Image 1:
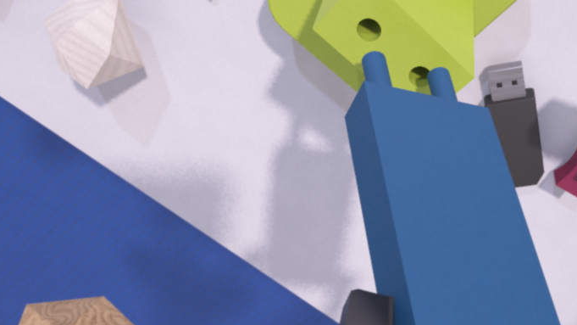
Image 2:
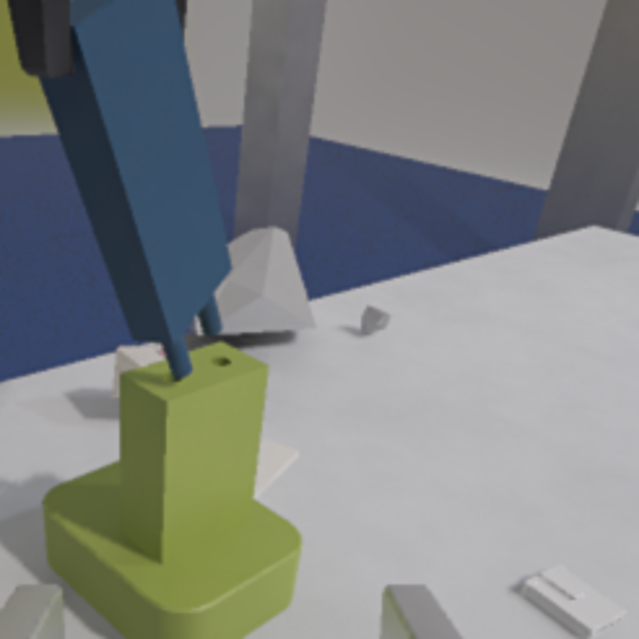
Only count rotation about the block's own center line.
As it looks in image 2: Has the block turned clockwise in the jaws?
Yes

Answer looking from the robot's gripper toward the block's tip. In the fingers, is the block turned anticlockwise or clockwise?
Clockwise

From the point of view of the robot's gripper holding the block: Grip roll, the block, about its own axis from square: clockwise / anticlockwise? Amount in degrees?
Clockwise, 5°
